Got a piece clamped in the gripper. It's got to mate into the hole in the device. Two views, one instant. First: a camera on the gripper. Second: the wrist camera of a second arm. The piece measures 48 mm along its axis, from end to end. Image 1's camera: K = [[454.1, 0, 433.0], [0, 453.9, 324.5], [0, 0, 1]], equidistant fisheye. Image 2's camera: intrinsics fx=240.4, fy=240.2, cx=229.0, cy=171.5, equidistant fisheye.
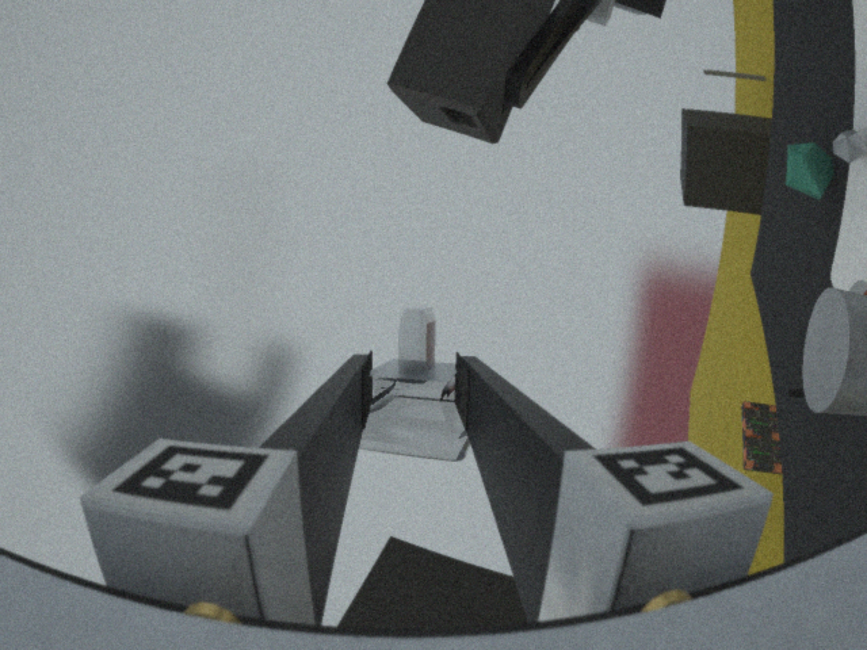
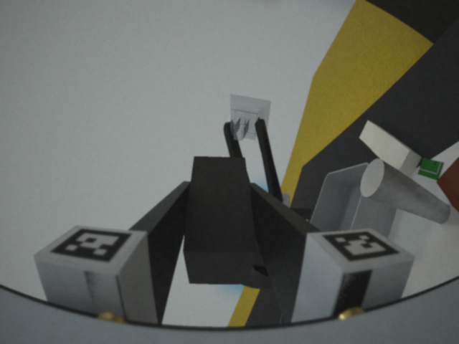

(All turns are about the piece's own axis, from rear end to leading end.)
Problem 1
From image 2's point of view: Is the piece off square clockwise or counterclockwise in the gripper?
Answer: clockwise
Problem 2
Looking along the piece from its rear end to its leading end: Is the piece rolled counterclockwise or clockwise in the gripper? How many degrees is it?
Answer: 17 degrees counterclockwise
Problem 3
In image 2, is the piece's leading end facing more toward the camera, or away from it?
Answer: toward
